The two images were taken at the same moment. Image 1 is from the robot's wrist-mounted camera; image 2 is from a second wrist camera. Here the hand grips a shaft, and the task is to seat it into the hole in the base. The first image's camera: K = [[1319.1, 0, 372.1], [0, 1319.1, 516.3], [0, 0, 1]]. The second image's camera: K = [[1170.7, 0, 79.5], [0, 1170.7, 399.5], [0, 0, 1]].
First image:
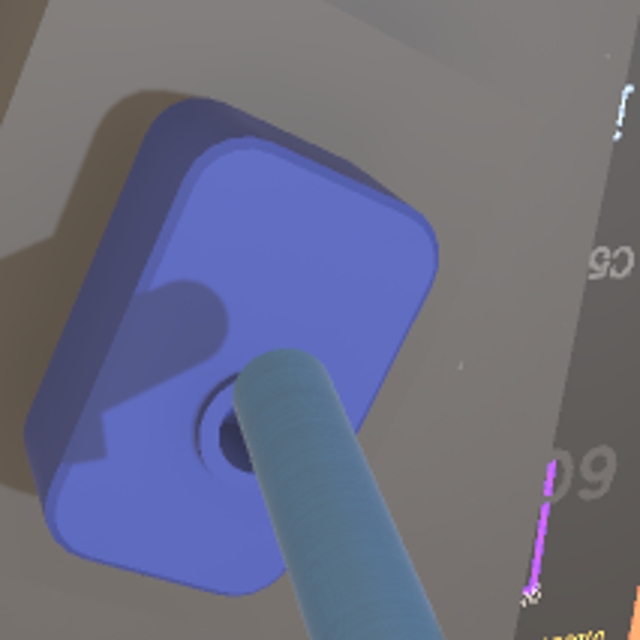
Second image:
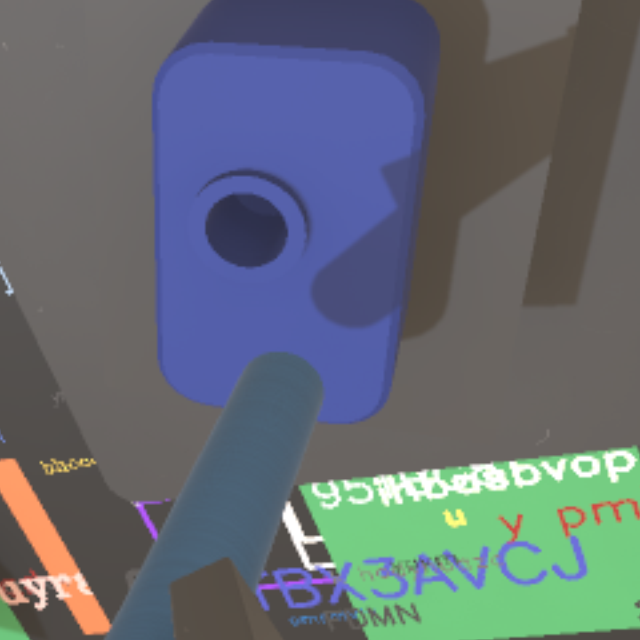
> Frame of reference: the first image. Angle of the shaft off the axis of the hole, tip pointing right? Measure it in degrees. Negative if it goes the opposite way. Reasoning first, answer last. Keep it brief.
Tip at (280, 388)
50 mm back along its center line: (355, 584)
If it were straight, that would be at (385, 532)
The difference has a component of 28.2 px left
At about 7.19 px/mm, that's 28.2 / 7.19 = 3.9 mm
Its back end leans asin(3.9 / 50) = 4° that way, so its tip points right
So: +4
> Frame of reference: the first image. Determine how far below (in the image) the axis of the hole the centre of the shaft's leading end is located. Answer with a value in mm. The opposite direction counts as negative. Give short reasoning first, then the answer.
Tip at (280, 388), hole at (262, 433)
Gap along the axis ≈ 28.5 mm
Pushed straight in, it lands at (236, 328)
Its miss has a component of 107.8 px up in the image
Scale that way ≈ 4.98 px/mm
Offset = 107.8 / 4.98 = 21.6 mm
So: -21.6
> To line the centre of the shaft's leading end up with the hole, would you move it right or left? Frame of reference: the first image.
Right
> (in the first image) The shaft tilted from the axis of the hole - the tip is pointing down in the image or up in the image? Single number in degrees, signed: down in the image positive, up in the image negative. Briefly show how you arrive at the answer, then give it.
Tip at (280, 388)
50 mm back along its center line: (355, 584)
If it were straight, that would be at (385, 532)
The difference has a component of 50.5 px down in the image
At about 6.43 px/mm, that's 50.5 / 6.43 = 7.9 mm
Its back end leans asin(7.9 / 50) = 9° that way, so its tip points up in the image
So: -9
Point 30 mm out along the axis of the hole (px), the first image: (309, 504)
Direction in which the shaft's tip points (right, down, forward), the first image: [-0.26, -0.60, 0.76]
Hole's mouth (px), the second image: (245, 230)
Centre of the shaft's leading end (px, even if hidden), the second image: (282, 388)
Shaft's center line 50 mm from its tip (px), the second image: (223, 522)
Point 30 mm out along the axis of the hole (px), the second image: (211, 306)
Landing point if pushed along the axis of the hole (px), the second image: (307, 310)
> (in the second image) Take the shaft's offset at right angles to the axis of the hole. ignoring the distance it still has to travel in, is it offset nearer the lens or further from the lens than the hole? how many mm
further from the lens, 12.9 mm
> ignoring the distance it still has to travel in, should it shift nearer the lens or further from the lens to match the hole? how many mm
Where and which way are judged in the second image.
nearer the lens, 12.9 mm
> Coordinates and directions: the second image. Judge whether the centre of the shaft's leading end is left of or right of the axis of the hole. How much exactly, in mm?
Right, 17.8 mm
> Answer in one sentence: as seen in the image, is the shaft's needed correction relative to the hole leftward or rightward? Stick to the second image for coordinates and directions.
Its needed correction is leftward.
